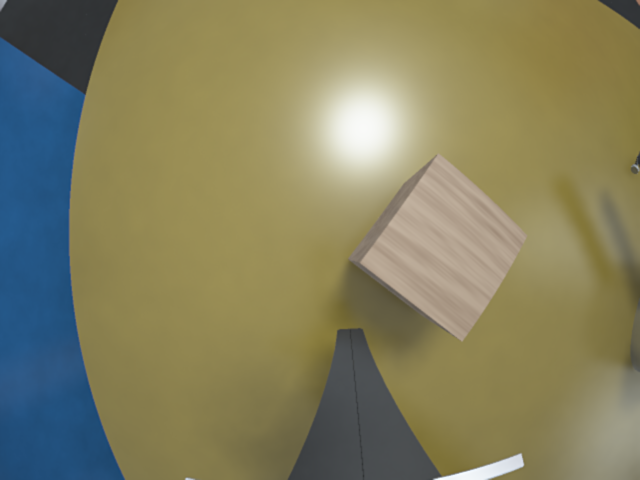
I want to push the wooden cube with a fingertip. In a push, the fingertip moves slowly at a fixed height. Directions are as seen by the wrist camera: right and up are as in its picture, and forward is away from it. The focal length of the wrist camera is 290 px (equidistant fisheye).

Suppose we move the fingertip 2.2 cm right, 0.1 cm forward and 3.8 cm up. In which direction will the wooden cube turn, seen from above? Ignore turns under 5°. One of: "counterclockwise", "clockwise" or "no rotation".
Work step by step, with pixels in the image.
The push goes from [349, 331] to [400, 244].
In the image, it goes mostly up.
The center of mass is at [430, 249]. Projected to the push's height, it's at [438, 248].
The push's line passes left of the center of mass.
Pushing up, left of the center of mass, turns it clockwise.
Answer: clockwise

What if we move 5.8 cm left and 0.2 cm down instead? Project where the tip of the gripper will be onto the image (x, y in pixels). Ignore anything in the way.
[222, 331]

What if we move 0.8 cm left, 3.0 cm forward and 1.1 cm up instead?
[329, 295]

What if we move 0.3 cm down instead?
[349, 337]

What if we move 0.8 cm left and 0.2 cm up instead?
[331, 327]

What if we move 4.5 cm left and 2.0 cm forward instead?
[258, 318]

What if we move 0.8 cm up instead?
[349, 313]

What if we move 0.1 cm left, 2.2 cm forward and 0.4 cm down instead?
[342, 325]
